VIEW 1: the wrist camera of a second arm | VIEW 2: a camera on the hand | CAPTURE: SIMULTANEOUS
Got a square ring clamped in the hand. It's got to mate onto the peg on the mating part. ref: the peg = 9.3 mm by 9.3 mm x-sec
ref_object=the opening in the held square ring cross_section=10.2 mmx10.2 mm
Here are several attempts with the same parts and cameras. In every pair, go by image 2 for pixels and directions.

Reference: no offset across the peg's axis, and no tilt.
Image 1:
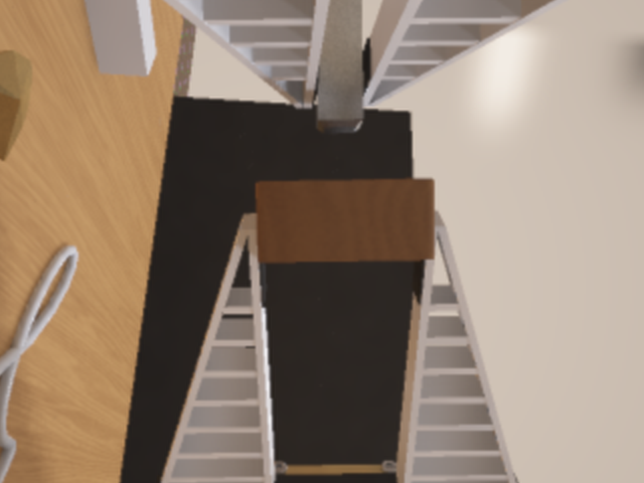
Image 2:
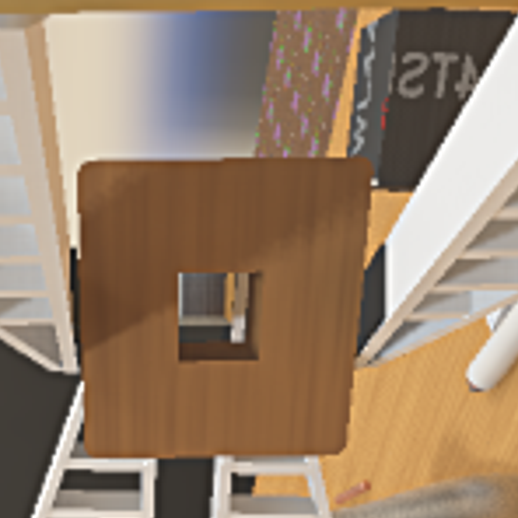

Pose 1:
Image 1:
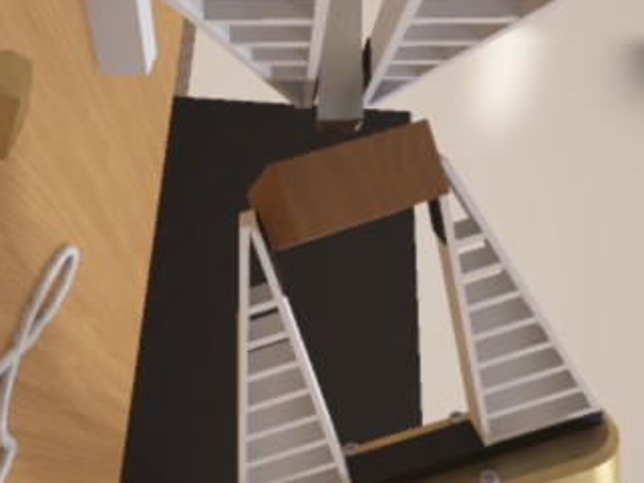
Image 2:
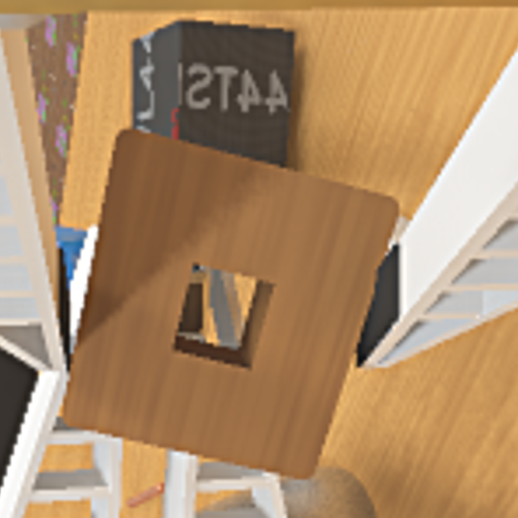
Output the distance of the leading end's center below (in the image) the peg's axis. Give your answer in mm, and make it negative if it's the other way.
-2
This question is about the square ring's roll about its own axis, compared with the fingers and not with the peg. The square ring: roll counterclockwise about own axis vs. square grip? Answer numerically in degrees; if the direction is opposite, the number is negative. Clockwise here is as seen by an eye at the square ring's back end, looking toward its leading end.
-14
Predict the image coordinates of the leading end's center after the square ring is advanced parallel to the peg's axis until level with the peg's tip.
(196, 298)
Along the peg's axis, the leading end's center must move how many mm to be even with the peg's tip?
6 mm
